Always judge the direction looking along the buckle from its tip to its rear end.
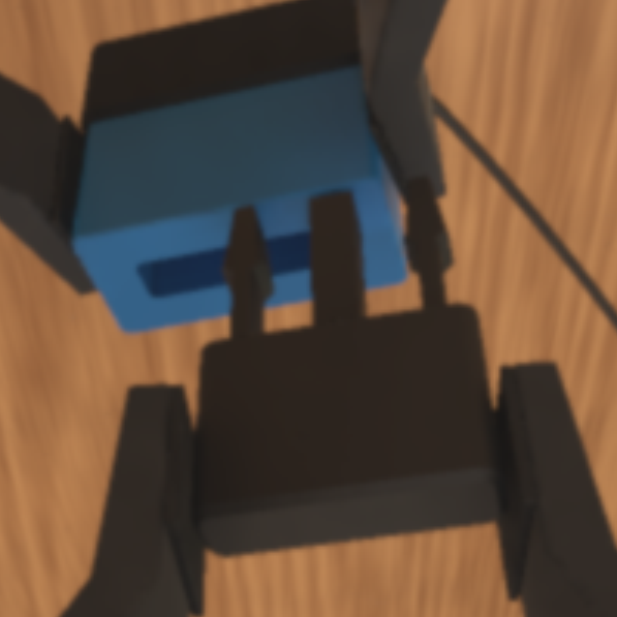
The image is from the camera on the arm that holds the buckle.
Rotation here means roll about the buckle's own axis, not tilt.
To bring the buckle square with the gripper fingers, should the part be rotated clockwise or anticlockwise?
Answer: Anticlockwise
